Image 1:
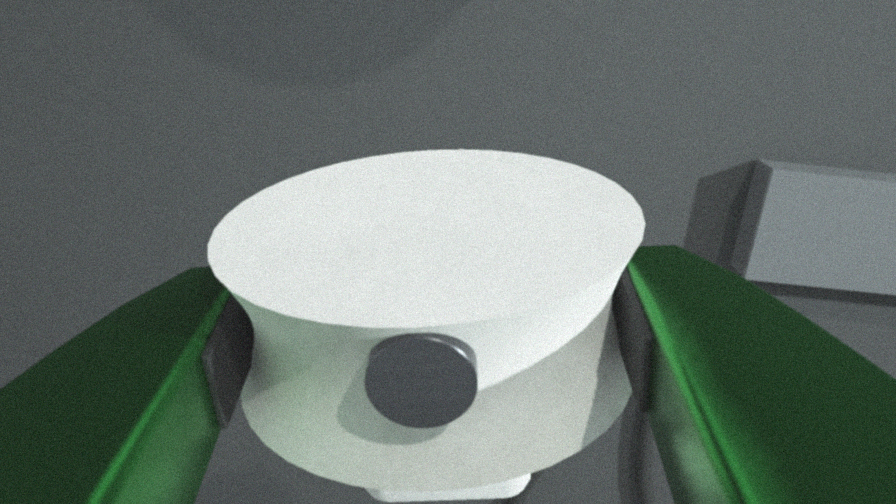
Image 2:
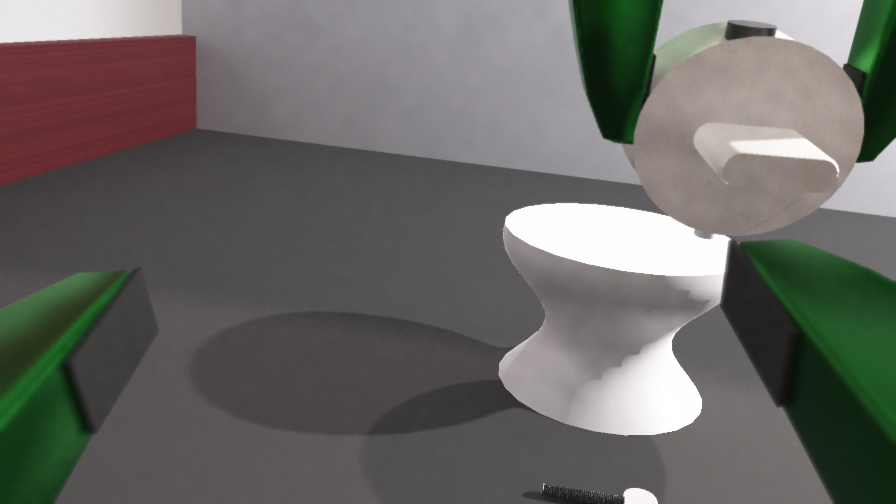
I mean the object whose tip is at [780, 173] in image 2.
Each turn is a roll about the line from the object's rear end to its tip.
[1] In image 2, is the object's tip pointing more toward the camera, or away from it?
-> Toward
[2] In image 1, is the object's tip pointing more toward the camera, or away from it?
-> Away
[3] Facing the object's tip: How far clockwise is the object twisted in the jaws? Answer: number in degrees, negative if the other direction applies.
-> 0
